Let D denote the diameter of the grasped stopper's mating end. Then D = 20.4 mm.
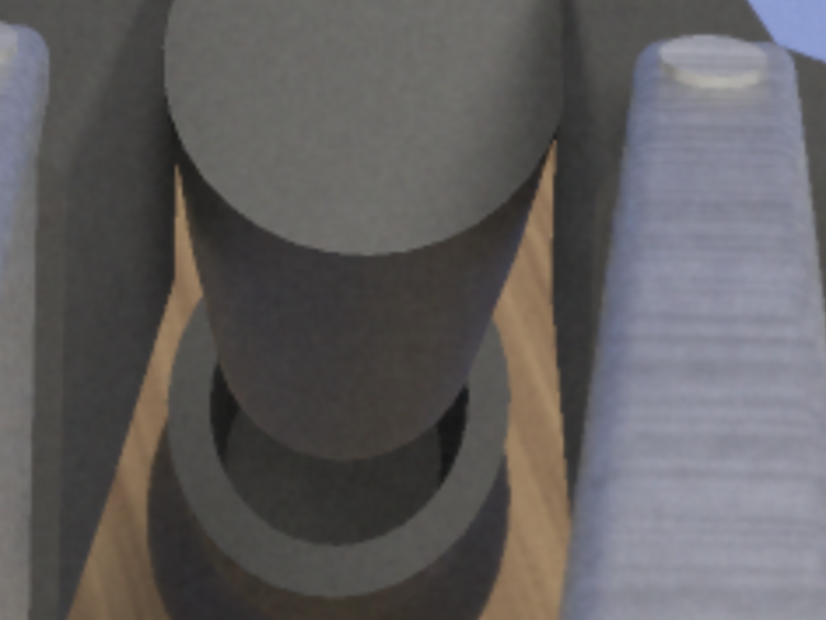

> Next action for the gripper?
Swing the grasped stopper's top 9 deg down in the image, pivoting on its lower end. Then push it straight in.
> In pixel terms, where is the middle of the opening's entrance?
x=339, y=396
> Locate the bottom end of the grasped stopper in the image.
x=347, y=314
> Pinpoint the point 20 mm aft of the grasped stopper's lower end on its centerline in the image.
x=356, y=198
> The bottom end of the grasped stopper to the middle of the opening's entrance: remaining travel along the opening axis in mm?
Unclear from nearly end-on: roughly 18 to 38 mm. A look from the side would help.
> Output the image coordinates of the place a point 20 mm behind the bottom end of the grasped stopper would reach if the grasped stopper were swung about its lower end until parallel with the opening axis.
x=354, y=251
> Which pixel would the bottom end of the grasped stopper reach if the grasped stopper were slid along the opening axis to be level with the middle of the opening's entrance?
x=339, y=393
